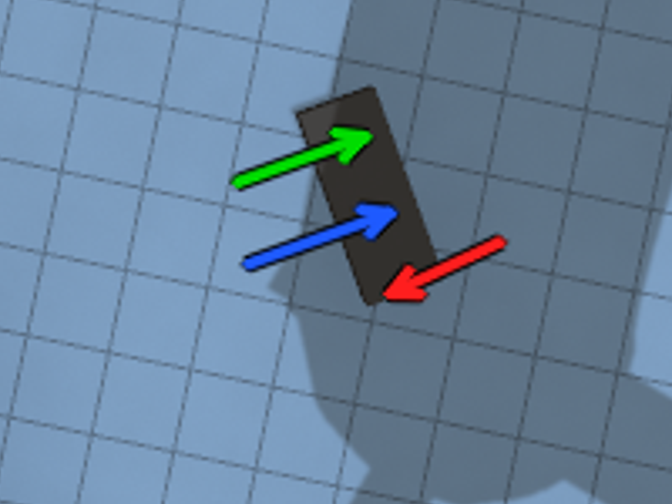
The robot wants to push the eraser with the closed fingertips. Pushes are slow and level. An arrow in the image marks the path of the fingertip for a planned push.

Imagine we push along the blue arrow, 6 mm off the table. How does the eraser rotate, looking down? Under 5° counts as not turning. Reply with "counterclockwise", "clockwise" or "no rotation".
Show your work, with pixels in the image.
The push goes from [248, 264] to [390, 212].
In the image, it goes mostly right.
The center of mass is at [368, 194].
The push's line passes below the center of mass.
Pushing right, below the center of mass, turns it counterclockwise.
Answer: counterclockwise
